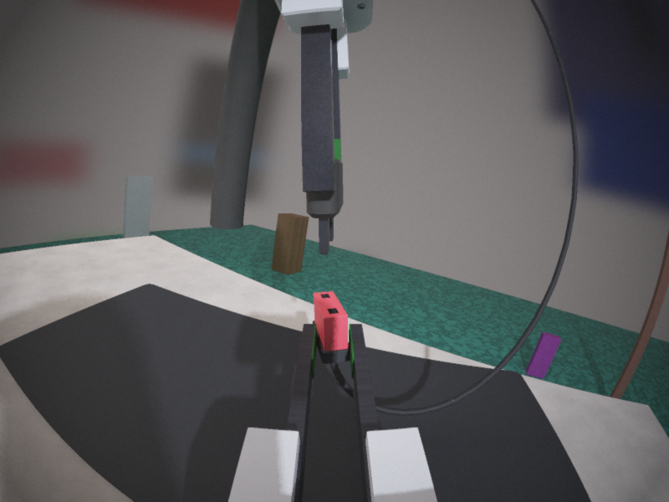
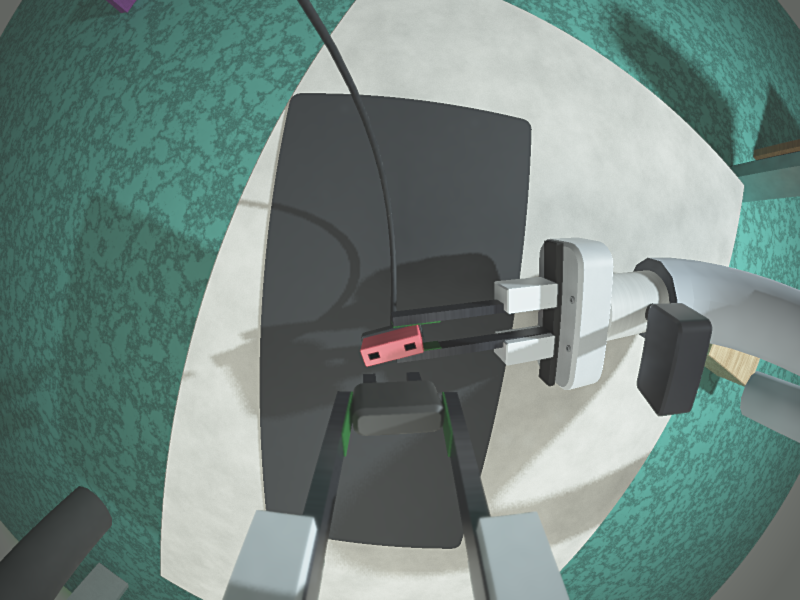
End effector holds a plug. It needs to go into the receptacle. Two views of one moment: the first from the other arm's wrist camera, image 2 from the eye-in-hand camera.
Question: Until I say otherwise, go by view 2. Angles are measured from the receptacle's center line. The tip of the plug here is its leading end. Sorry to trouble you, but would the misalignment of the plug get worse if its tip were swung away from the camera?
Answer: Yes
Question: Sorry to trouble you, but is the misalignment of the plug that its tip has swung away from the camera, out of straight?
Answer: Yes
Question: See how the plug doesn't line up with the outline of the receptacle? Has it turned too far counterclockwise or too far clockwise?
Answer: clockwise
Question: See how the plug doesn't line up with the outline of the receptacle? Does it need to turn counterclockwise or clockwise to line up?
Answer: counterclockwise
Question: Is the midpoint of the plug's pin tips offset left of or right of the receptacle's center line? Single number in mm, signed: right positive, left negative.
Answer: 0.0
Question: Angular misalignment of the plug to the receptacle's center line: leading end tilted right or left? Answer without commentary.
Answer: left
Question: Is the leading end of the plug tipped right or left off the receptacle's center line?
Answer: left
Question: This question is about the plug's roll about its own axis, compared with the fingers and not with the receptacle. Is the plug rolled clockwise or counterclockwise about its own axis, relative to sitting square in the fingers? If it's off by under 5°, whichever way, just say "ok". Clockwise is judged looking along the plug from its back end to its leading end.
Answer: ok
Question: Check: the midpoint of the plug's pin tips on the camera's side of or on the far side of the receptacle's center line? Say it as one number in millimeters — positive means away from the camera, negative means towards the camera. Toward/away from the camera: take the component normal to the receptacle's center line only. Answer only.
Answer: -0.1
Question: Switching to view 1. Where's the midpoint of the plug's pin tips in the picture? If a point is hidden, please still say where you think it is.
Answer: (327, 245)
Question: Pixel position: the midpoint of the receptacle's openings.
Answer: (328, 302)
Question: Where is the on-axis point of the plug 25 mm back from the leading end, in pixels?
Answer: (326, 194)
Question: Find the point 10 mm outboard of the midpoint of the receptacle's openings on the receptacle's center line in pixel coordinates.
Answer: (328, 284)
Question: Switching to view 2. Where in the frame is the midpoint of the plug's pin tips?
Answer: (391, 376)
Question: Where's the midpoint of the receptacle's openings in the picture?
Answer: (391, 351)
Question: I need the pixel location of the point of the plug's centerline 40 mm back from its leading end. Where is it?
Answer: (399, 421)
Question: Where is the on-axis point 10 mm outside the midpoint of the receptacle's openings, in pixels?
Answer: (391, 359)
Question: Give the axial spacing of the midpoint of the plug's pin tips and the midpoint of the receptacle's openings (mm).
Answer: 29.5 mm
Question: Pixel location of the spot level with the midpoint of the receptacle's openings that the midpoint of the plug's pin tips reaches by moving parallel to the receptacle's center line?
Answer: (392, 351)
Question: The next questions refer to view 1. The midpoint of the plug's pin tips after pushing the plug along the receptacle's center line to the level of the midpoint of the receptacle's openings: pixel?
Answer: (328, 302)
